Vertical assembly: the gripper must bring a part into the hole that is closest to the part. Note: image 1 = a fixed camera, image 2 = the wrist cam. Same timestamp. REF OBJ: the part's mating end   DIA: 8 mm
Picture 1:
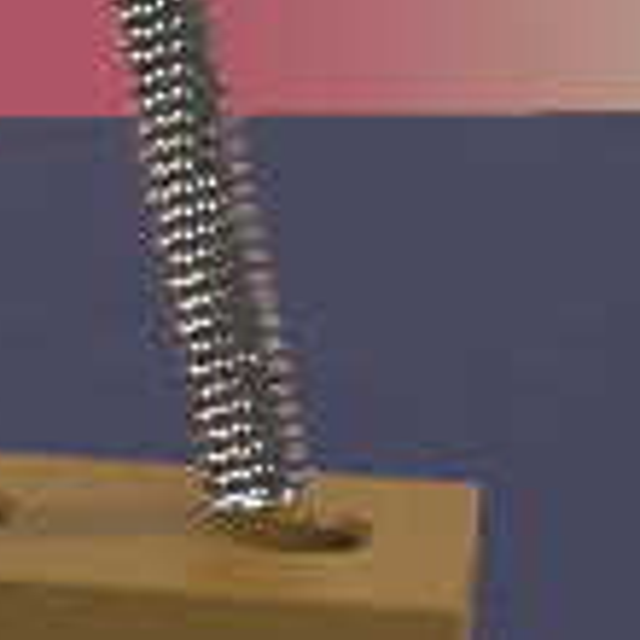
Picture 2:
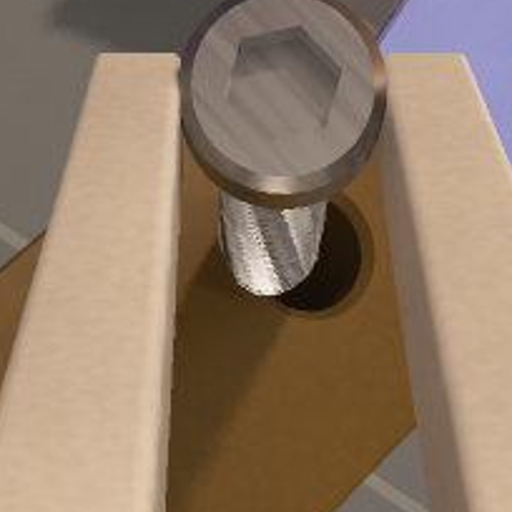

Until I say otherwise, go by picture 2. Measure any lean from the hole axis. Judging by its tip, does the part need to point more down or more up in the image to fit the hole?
down

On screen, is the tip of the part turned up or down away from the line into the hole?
up

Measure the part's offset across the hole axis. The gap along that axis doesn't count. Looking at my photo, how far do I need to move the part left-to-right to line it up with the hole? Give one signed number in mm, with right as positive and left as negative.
+3.7 mm

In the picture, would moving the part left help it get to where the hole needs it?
No

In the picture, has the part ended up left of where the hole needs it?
Yes

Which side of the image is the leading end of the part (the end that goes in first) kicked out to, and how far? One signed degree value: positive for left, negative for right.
-15°

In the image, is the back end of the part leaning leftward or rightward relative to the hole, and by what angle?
Leftward, 15°

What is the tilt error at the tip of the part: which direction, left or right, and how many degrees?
Right, 15°
